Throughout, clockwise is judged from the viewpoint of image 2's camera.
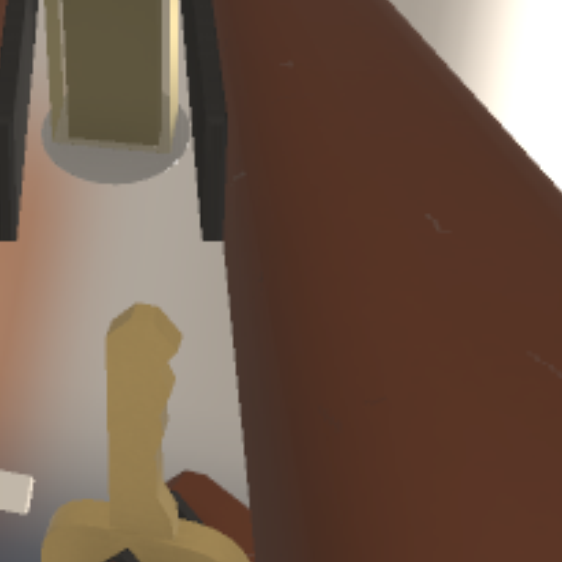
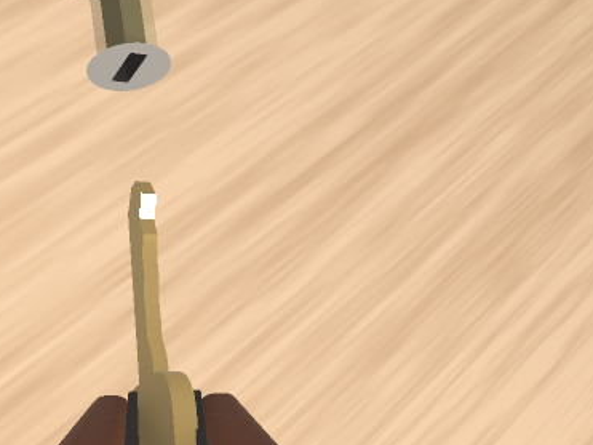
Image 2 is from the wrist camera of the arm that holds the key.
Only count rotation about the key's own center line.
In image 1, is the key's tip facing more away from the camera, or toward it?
Toward

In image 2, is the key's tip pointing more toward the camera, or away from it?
Away

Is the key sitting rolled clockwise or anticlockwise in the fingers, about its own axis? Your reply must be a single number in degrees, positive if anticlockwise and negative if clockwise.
-19
